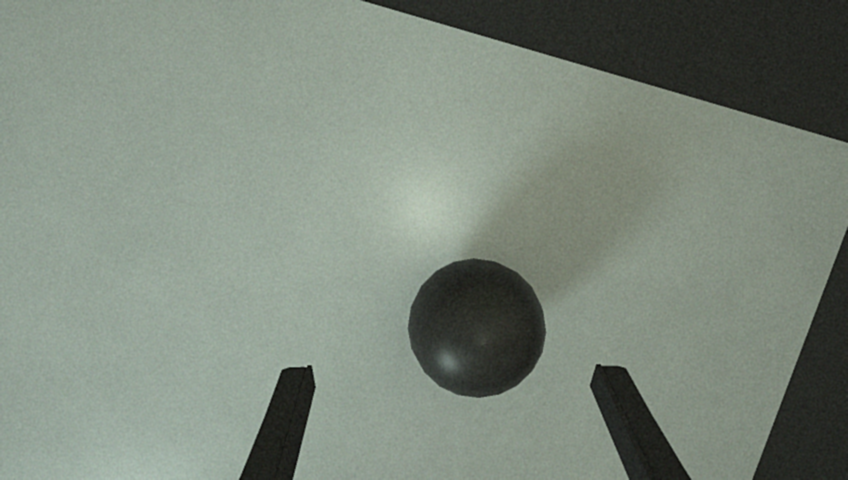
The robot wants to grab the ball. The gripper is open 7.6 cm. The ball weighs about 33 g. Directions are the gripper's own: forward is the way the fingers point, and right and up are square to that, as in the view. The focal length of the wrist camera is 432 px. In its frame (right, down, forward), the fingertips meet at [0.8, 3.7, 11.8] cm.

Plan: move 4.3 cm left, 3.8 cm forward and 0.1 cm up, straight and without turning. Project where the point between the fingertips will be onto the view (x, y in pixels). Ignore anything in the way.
[321, 286]

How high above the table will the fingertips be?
2.4 cm

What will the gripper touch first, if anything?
The ball
